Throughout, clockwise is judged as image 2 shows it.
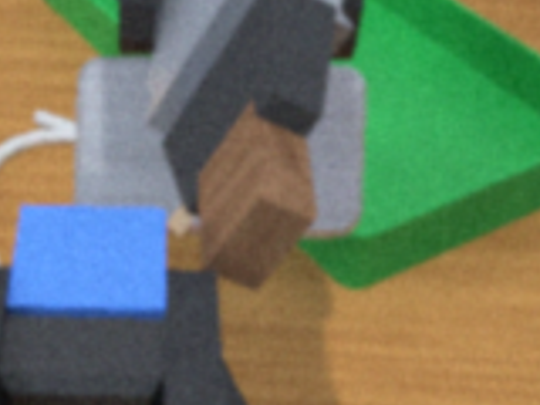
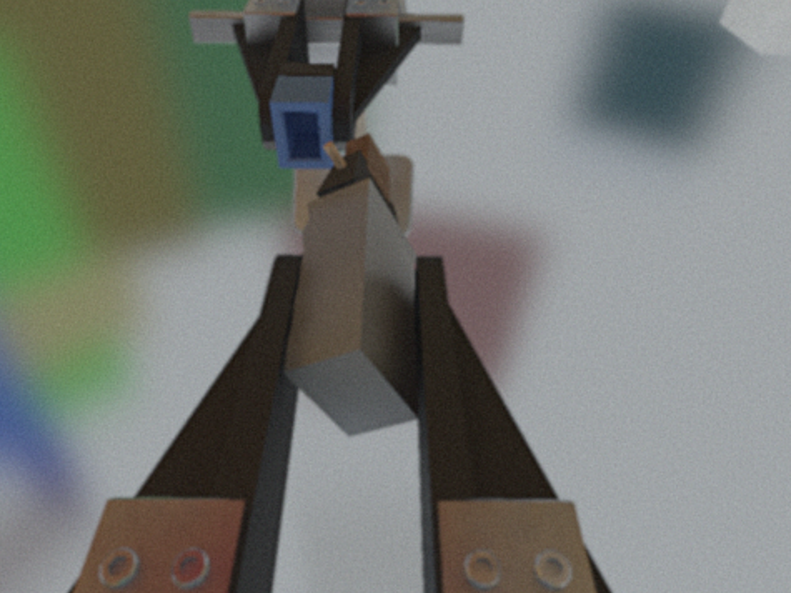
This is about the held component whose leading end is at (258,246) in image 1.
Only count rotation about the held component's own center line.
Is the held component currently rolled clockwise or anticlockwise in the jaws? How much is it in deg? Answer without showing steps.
26.4 degrees anticlockwise
